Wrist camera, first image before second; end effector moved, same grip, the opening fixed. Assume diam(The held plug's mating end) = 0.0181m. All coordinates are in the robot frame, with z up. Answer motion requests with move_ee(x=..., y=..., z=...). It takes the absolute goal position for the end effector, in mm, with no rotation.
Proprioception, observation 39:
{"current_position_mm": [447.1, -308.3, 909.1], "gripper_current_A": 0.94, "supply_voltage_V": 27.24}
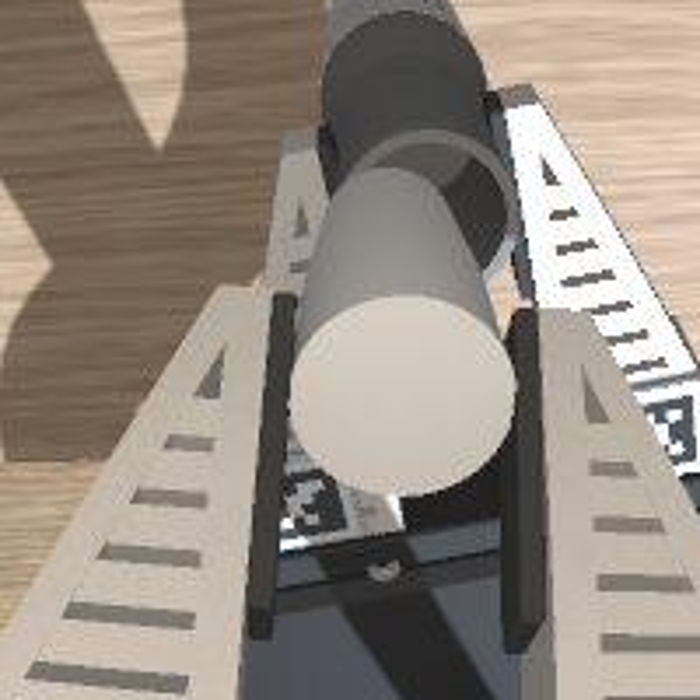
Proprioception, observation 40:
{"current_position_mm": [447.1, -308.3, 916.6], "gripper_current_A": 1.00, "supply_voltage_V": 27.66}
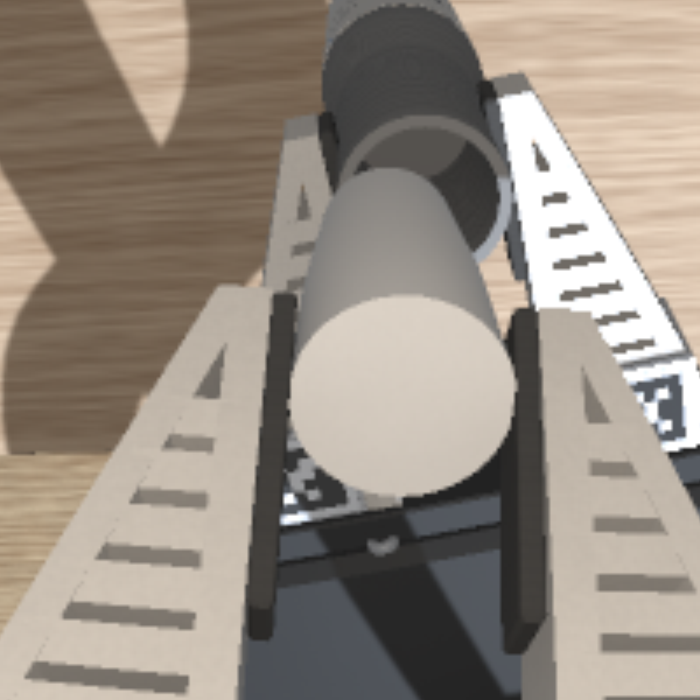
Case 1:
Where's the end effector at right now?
[447.1, -308.3, 916.6]
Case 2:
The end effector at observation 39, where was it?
[447.1, -308.3, 909.1]
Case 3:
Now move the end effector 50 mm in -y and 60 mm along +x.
move_ee(x=507.1, y=-358.3, z=916.6)
